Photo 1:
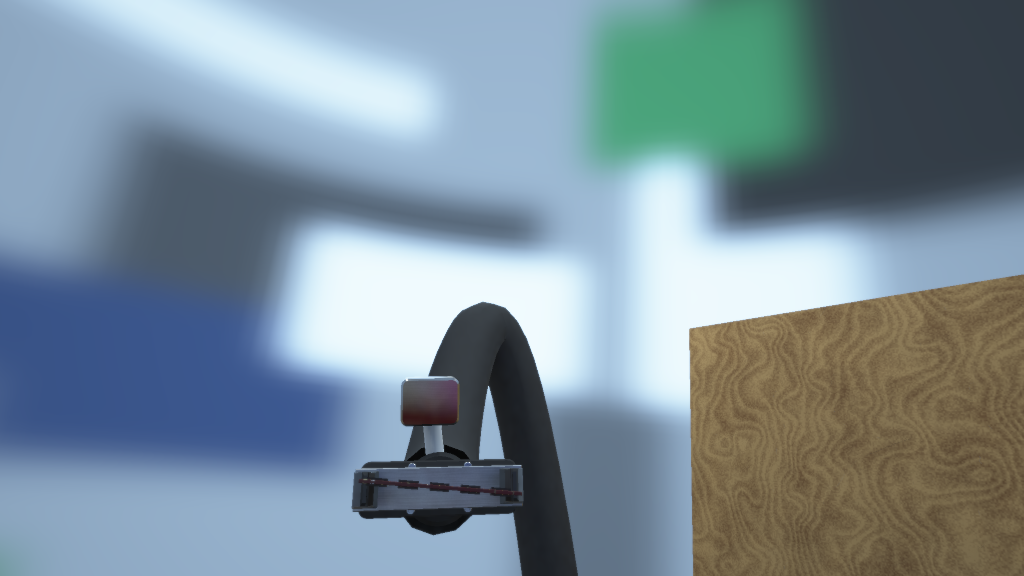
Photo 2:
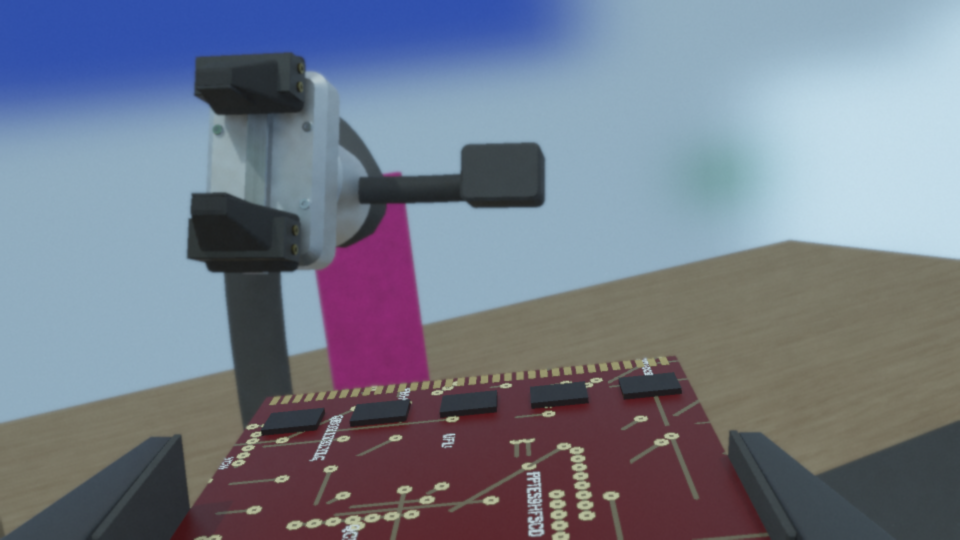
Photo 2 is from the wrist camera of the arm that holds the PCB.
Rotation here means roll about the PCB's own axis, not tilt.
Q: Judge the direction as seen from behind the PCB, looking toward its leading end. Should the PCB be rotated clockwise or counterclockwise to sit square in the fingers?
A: clockwise
